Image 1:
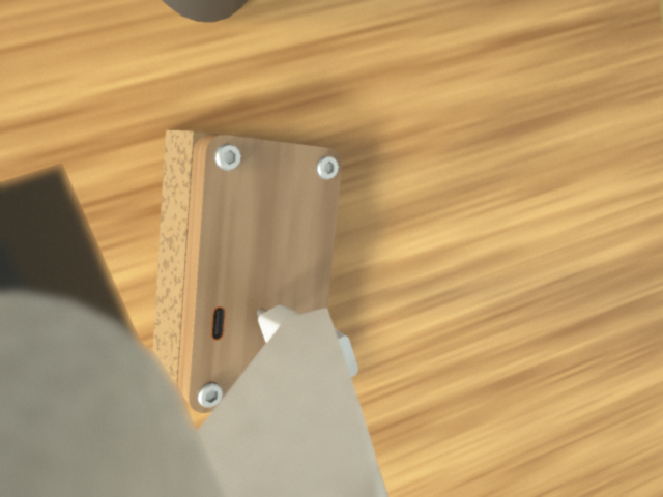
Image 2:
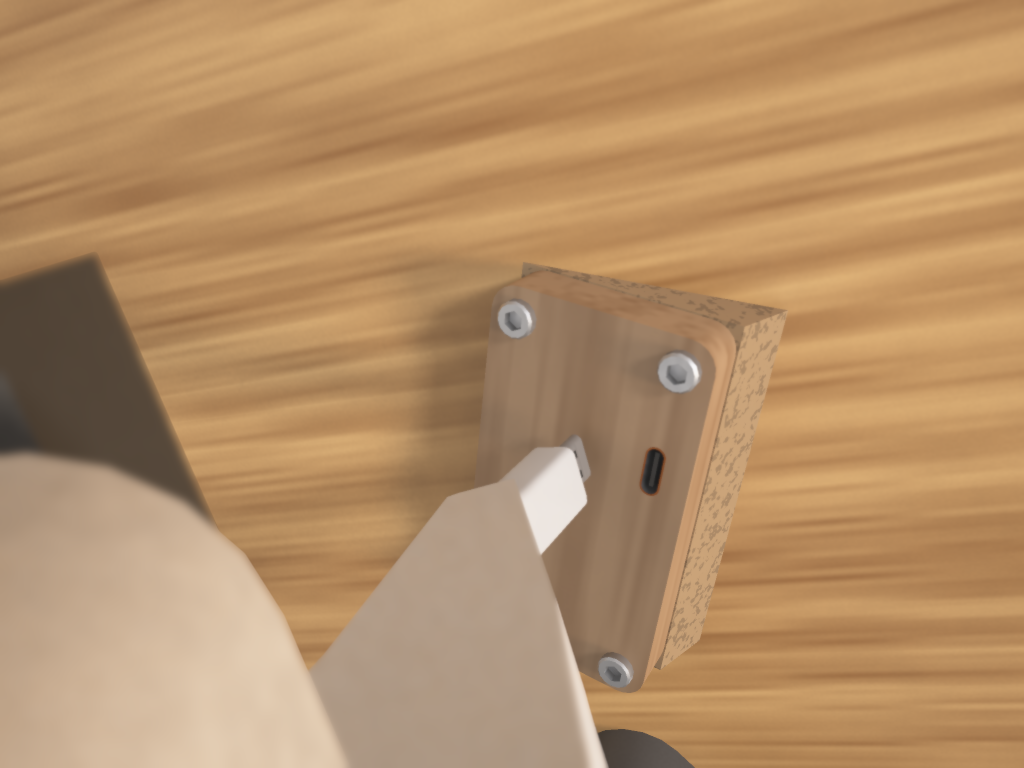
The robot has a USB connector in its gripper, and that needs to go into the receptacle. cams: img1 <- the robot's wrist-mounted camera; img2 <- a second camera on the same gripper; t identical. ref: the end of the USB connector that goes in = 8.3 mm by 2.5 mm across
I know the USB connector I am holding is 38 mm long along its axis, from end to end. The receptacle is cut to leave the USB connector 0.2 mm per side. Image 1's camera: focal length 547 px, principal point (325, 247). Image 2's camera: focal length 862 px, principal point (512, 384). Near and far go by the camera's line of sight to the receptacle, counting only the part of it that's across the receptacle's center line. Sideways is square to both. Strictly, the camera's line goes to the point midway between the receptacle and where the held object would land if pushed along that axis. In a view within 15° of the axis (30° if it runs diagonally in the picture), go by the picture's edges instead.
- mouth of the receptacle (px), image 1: (218, 323)
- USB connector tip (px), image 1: (264, 321)
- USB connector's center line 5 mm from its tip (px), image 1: (272, 325)
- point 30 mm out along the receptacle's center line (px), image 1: (265, 362)
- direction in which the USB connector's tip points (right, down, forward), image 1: [-0.52, -0.11, 0.84]
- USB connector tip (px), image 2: (580, 455)
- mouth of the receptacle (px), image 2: (652, 471)
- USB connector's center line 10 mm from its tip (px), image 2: (552, 484)
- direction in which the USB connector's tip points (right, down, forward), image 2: [0.52, -0.40, 0.76]
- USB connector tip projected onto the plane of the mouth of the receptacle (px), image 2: (586, 449)
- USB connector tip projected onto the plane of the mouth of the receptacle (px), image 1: (260, 318)
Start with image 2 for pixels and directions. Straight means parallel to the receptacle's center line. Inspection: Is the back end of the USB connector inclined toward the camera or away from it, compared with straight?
The back end is inclined 3.2° away from the camera.
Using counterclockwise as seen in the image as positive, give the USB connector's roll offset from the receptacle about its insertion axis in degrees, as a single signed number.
23.8
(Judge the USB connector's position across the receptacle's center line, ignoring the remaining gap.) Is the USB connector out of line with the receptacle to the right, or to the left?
left
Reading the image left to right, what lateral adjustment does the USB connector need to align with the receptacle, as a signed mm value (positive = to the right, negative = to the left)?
+10.5 mm
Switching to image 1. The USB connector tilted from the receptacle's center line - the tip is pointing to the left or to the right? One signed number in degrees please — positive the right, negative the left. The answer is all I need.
-0.8
